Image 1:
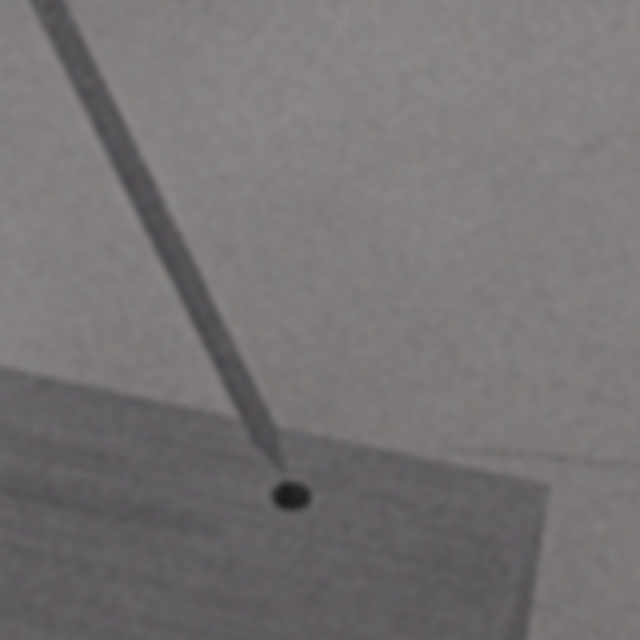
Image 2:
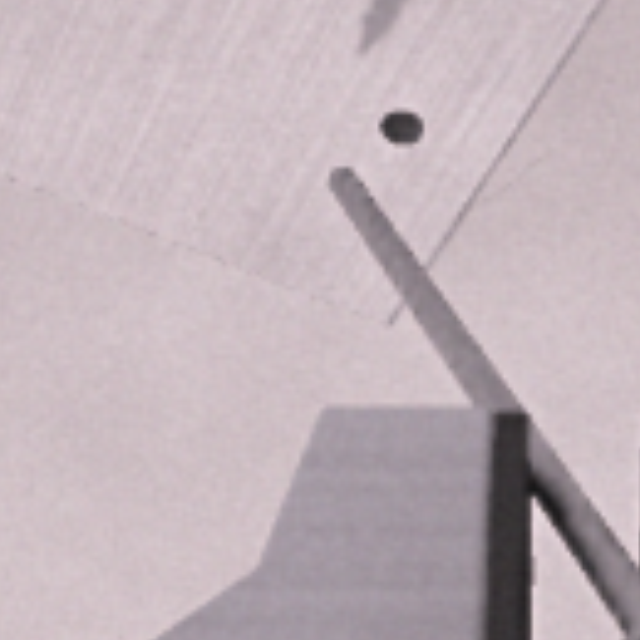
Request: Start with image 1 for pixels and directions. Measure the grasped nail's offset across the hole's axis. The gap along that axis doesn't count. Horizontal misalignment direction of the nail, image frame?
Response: left
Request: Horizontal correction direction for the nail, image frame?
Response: right
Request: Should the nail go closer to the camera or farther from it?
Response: Farther
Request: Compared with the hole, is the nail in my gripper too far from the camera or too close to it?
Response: It's too close to the camera.
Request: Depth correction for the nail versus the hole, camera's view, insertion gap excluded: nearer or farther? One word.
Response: farther
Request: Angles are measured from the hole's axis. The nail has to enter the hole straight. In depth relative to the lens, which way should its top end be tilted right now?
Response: Toward the lens
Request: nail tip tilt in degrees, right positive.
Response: 25
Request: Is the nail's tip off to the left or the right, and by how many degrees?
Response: The right, 25°
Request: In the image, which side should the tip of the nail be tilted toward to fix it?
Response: Left
